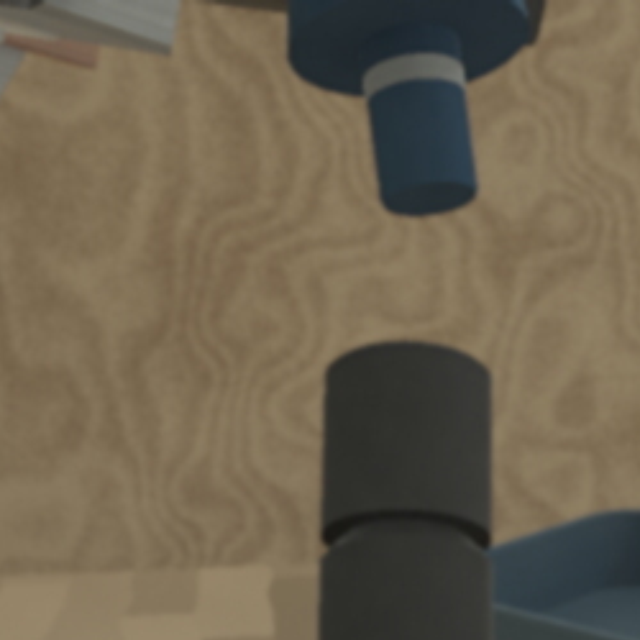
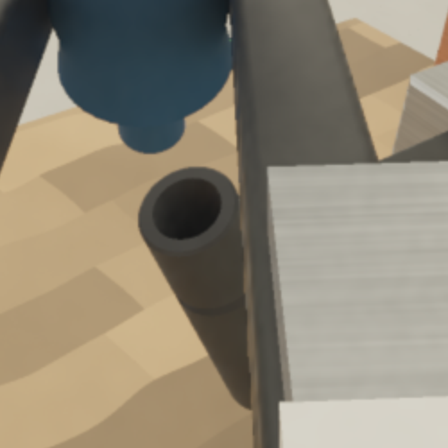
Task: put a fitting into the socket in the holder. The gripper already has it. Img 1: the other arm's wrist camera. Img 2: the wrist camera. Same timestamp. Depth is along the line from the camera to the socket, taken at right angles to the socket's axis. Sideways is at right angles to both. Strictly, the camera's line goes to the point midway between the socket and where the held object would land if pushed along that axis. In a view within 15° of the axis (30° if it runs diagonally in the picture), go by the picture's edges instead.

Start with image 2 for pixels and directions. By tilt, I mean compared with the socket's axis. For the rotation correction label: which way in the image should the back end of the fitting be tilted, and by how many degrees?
Left, 13.0°
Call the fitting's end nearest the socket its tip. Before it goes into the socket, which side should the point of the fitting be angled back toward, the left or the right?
It should be angled back toward the right.
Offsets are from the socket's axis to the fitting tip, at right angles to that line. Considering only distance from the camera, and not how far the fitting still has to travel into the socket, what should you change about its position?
Move it closer to the camera
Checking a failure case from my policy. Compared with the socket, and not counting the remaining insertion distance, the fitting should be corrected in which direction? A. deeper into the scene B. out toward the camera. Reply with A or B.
B
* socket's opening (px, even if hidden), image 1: [408, 375]
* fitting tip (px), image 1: [429, 199]
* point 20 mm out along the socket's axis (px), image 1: [412, 122]
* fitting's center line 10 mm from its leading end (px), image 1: [411, 63]
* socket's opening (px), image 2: [186, 208]
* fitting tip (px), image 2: [151, 128]
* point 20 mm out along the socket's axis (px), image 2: [134, 102]
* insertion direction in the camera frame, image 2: [0.23, 0.68, 0.70]
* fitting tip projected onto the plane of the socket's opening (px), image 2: [185, 196]
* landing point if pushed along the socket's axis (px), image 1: [428, 369]
